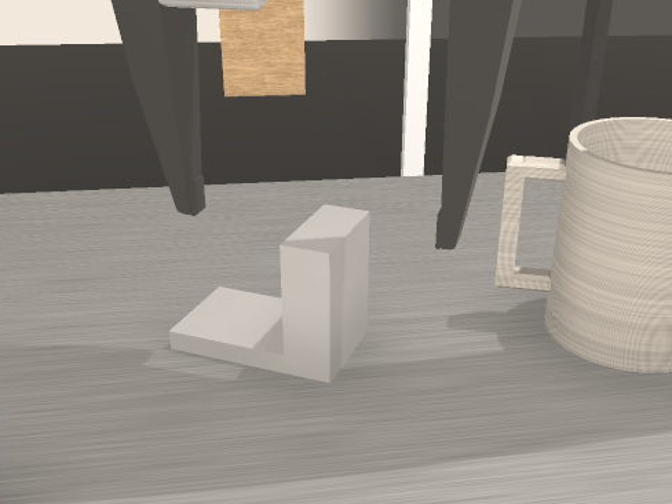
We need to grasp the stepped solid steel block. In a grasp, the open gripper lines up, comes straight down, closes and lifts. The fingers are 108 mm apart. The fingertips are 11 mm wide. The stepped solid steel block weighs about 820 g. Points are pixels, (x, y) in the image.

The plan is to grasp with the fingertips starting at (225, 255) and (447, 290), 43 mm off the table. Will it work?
Yes
